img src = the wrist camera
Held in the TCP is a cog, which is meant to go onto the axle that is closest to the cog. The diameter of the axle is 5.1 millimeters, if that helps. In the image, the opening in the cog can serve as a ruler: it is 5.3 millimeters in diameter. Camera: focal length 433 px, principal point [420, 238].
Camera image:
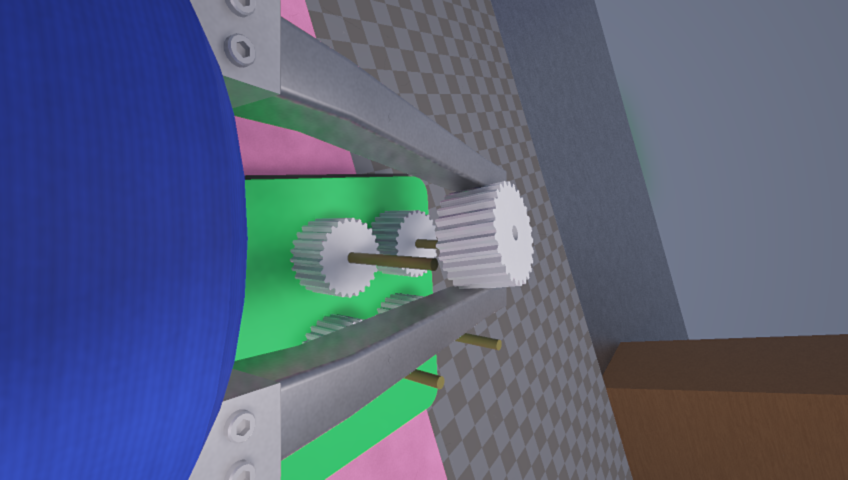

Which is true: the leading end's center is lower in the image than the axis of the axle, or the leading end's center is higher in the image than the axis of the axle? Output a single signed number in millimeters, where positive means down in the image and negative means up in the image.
-9.4
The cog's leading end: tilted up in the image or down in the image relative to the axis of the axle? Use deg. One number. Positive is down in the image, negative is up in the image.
10
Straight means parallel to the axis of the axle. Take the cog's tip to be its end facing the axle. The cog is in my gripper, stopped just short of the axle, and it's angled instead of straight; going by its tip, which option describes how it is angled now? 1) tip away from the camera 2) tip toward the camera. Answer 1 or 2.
2
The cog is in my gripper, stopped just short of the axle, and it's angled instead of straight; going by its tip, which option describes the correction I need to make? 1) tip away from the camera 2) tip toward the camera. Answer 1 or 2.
1
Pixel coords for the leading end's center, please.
[460, 241]
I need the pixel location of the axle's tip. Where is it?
[434, 264]
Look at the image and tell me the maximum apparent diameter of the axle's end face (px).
13 px
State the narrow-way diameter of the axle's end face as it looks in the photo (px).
8 px
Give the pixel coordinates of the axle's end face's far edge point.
[438, 264]
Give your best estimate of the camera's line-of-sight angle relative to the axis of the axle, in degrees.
53 degrees
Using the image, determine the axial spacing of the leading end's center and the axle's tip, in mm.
11.7 mm
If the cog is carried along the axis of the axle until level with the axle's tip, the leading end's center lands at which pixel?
[435, 240]
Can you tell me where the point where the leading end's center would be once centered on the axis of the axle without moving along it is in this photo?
[459, 266]
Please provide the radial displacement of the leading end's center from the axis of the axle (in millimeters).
9.4 mm
